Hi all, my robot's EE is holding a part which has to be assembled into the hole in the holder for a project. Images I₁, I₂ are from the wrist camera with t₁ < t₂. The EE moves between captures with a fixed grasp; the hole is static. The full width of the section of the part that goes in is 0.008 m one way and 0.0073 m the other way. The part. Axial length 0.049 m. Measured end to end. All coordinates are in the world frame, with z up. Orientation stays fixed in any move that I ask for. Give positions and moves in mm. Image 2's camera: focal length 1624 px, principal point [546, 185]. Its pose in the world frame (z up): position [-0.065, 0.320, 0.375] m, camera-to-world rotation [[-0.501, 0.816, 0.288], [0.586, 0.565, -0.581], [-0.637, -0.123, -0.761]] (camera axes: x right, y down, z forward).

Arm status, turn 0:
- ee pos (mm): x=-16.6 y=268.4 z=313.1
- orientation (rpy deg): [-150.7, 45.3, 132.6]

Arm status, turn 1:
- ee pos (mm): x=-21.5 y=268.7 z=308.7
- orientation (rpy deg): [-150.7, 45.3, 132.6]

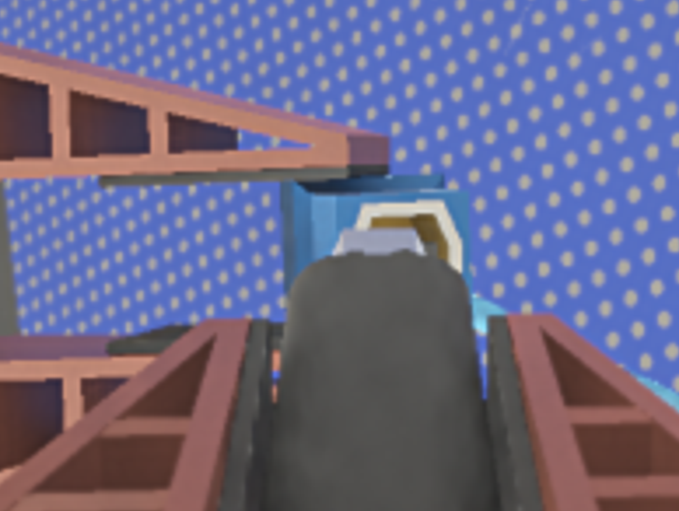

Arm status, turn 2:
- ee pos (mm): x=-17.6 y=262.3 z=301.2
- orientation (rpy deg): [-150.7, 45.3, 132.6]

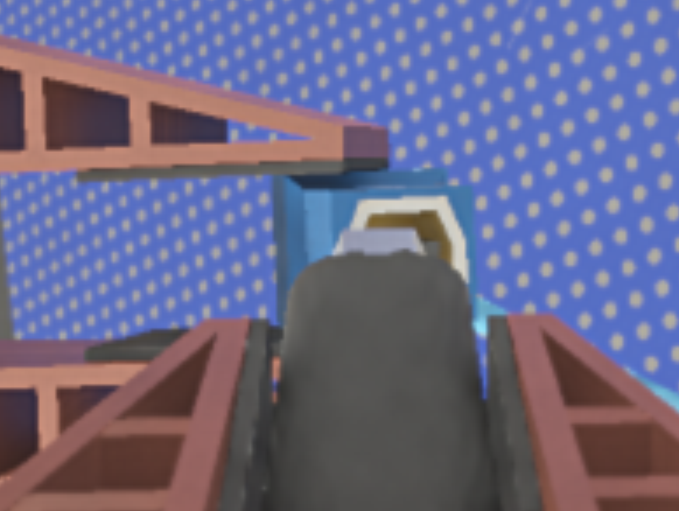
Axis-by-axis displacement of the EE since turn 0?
x=-1.0 y=-6.1 z=-11.9
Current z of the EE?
301.2
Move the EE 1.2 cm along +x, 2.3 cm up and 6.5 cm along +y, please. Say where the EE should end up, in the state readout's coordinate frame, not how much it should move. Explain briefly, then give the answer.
Now at x=-17.6 y=262.3 z=301.2
Move by x=12.0 y=65.0 z=23.0
x: -17.6 + 12.0 = -5.6
y: 262.3 + 65.0 = 327.3
z: 301.2 + 23.0 = 324.2
So: x=-5.6 y=327.3 z=324.2
